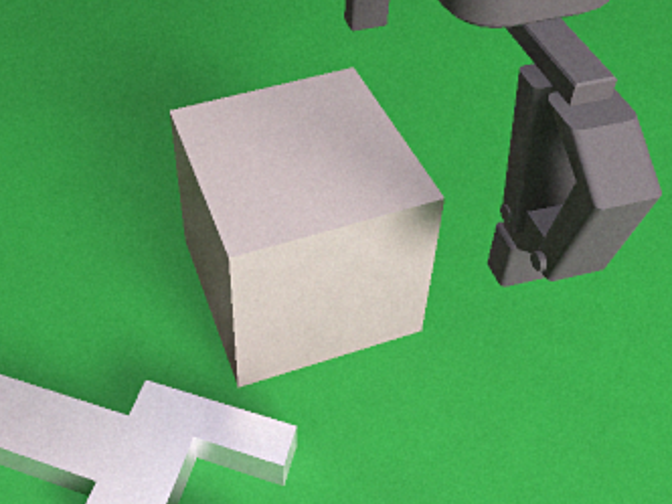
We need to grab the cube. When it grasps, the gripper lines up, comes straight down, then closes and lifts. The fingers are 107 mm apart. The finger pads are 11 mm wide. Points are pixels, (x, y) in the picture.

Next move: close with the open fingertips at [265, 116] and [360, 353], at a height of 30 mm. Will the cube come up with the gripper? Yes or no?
Yes
